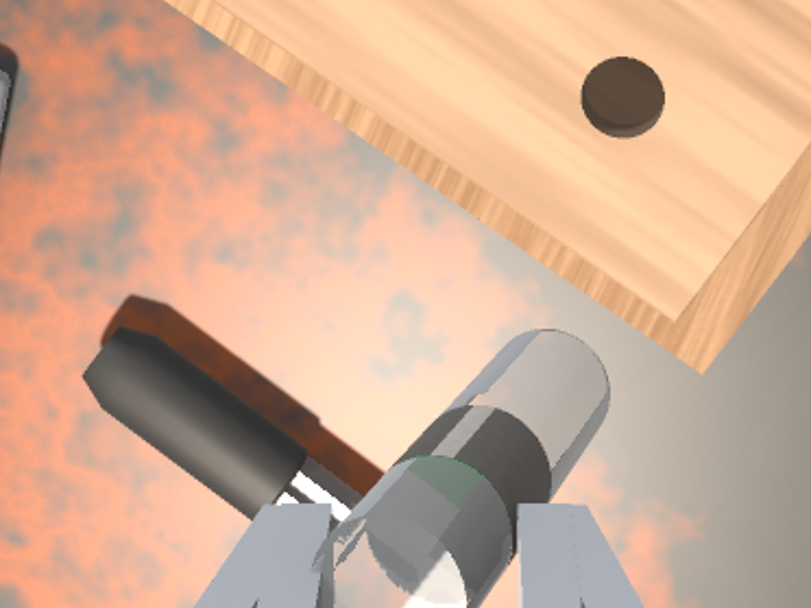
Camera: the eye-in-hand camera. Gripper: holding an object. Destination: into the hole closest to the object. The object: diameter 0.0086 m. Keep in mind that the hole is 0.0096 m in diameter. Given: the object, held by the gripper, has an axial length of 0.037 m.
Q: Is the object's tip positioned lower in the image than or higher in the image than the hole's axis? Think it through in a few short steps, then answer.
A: Tip at [553, 385], hole at [622, 97]
Gap along the axis ≈ 87.3 mm
Pushed straight in, it lands at [622, 88]
Its miss has a component of 9.7 px up in the image
Scale that way ≈ 8.55 px/mm
Offset = 9.7 / 8.55 = 1.1 mm
So: higher
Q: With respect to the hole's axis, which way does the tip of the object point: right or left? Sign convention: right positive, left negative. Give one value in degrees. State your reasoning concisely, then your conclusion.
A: Tip at [553, 385]
30 mm back along its center line: [425, 546]
If it were straight, that would be at [503, 595]
The difference has a component of 79.1 px left
At about 17.93 px/mm, that's 79.1 / 17.93 = 4.4 mm
Its back end leans asin(4.4 / 30) = 8° that way, so its tip points right
So: 8
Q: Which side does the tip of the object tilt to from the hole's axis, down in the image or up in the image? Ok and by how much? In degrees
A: 5° down
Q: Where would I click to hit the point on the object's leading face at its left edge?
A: [499, 379]
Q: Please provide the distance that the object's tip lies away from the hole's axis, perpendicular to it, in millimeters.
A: 1.1
